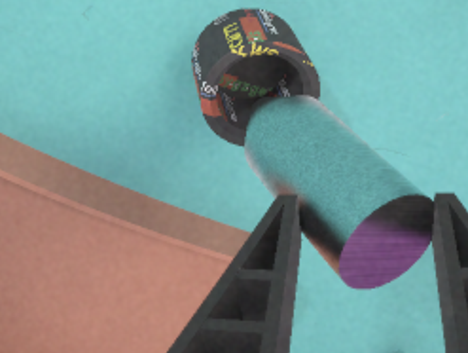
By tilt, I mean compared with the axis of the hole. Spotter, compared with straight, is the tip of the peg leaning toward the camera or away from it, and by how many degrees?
Toward the camera, 4°
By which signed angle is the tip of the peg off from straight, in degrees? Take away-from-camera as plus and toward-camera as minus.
-4°
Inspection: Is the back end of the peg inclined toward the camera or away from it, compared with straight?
The back end is inclined 4° away from the camera.
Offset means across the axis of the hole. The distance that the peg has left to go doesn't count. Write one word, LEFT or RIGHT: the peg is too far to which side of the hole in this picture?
LEFT
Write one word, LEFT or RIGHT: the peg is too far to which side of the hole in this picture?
LEFT
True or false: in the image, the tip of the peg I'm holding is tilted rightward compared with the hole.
False
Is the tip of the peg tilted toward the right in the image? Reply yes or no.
no
